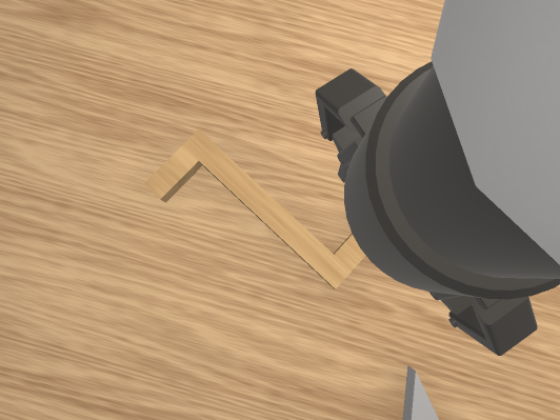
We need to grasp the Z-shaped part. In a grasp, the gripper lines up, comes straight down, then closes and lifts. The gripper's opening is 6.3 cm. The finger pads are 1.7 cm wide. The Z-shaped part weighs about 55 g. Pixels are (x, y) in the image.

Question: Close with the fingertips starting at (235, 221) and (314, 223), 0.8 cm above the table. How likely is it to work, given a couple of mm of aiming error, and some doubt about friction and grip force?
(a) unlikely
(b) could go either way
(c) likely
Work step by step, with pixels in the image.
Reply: Way in: clear.
The fingers overlap it by 1.2 cm from their tips.
Width at the pads: 4.5 cm
Once gripped, the pads press on it head-on.
Weight: about 55 g
Center of mass: (265, 208), 1.6 cm horizontally from the middle of where it's gripped
The pads can hold that.
Answer: c
